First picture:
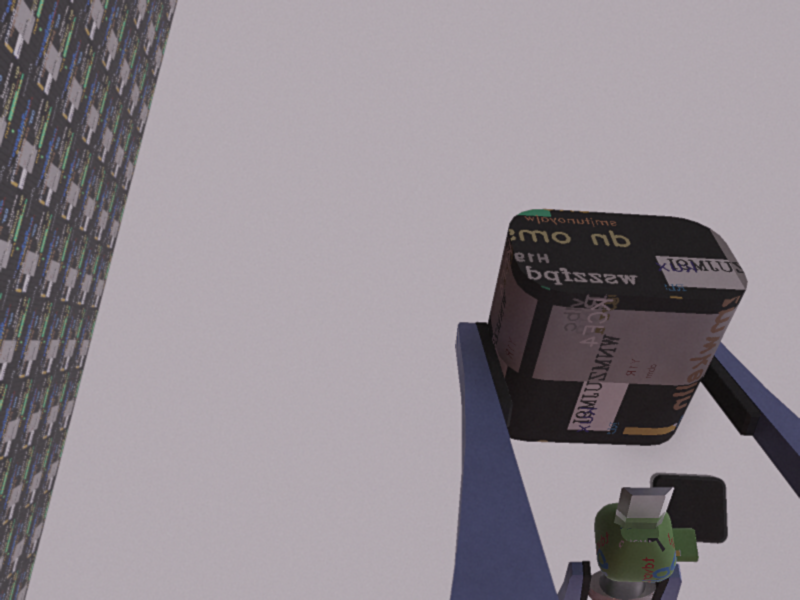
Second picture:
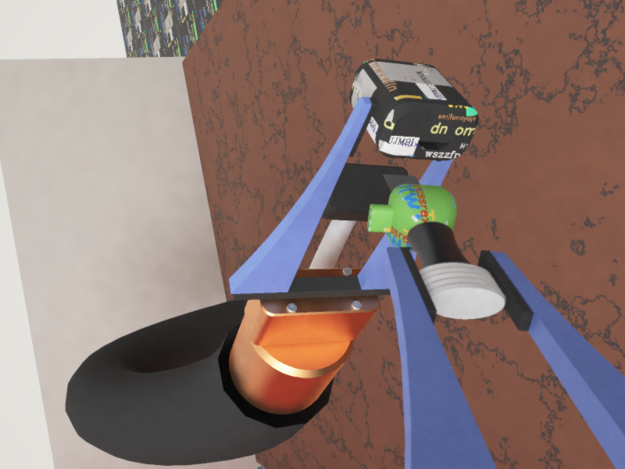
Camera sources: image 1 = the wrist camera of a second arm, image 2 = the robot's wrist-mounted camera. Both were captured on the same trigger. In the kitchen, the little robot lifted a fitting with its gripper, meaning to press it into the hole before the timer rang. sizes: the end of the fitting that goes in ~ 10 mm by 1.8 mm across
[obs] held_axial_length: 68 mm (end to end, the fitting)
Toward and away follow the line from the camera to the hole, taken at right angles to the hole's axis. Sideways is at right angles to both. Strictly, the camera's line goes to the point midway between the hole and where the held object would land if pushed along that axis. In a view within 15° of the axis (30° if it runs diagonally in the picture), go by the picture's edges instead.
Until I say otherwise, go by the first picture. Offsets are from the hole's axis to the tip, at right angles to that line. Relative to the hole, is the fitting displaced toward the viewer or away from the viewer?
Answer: Away from the viewer

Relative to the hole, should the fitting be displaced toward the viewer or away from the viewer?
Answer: Toward the viewer

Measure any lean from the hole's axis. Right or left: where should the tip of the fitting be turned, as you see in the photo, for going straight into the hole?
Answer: right

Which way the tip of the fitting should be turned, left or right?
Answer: It should be turned to the right.

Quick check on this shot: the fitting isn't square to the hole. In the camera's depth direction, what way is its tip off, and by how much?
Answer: Toward the camera, 17°

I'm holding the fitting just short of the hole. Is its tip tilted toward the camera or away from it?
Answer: Toward the camera.

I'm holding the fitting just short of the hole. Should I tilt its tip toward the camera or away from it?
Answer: Away from the camera.

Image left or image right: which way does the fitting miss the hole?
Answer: Image right

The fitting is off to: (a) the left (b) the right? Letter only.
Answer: b

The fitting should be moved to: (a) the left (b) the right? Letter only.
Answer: a
